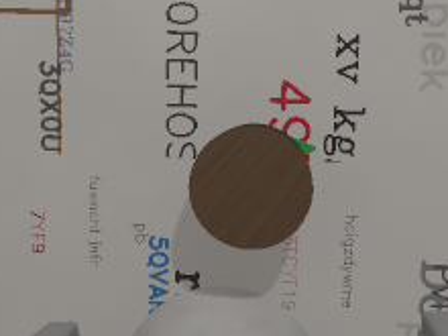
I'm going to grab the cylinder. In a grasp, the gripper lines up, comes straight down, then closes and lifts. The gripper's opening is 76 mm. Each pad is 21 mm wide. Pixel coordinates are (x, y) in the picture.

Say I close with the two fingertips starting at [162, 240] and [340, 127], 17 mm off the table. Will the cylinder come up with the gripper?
Yes.
